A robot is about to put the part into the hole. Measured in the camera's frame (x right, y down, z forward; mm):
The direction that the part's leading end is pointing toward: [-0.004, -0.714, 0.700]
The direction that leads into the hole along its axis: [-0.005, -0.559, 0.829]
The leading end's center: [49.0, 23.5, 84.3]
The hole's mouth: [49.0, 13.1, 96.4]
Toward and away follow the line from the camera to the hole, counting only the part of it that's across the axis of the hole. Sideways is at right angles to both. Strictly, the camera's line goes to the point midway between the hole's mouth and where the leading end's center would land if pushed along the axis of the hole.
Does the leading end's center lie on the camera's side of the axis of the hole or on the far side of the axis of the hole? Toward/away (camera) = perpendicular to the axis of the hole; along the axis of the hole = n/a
Far side
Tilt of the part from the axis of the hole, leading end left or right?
Right
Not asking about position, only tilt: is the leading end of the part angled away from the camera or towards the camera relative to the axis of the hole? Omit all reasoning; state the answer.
Towards
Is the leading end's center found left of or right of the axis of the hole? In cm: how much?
Left, 0.11 cm
